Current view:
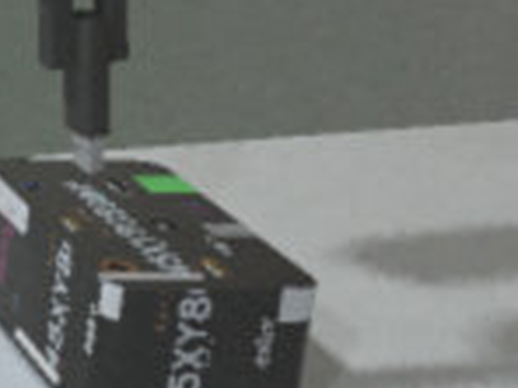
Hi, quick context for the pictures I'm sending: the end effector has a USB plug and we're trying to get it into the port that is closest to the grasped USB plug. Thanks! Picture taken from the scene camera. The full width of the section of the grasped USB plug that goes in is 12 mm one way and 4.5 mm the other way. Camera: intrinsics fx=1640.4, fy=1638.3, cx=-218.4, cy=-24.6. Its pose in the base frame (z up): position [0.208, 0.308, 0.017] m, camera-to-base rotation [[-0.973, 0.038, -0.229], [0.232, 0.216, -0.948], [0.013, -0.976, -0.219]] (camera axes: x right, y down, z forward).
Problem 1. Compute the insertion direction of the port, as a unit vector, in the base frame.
[0.08, 0.00, -1.00]
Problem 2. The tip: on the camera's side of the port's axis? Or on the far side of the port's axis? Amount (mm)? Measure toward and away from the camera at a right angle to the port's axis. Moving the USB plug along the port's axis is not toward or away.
Can't tell exactly from this view: somewhere between 6.0 mm to the camera's side and 8.0 mm to the far side. A closer look or another angle would help.
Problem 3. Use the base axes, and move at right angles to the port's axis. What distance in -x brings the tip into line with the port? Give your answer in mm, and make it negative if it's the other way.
-0.3
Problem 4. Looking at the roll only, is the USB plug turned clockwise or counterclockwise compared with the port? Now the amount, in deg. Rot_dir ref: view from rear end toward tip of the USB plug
Unclear from this view: somewhere between 24° clockwise and 17° counterclockwise. I'd look again from closer, or from another side.
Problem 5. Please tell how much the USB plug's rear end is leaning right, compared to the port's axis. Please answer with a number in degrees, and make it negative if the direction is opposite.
-8
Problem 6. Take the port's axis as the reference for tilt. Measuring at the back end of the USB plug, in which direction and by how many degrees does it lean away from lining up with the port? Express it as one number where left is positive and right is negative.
+8°
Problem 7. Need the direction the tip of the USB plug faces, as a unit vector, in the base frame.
[-0.07, 0.01, -1.00]
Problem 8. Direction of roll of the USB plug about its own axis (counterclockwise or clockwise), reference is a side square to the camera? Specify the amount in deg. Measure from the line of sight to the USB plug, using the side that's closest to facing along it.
Can't tell exactly from this view: probably between 14° counterclockwise and 56° counterclockwise. I'd look again from closer, or from another side.
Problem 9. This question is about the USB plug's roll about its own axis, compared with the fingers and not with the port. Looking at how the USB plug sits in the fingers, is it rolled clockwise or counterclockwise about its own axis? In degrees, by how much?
Hard to tell from this view: probably between 31° clockwise and 10° counterclockwise. I'd look again from closer, or from another side.
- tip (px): (87, 167)
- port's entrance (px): (72, 224)
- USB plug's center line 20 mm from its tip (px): (86, 105)
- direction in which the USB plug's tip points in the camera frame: [0.06, 0.97, 0.23]
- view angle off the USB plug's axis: 70°
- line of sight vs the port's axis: 71°
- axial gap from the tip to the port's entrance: 20.5 mm
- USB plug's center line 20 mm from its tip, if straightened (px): (95, 105)
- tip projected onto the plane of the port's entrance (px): (79, 229)
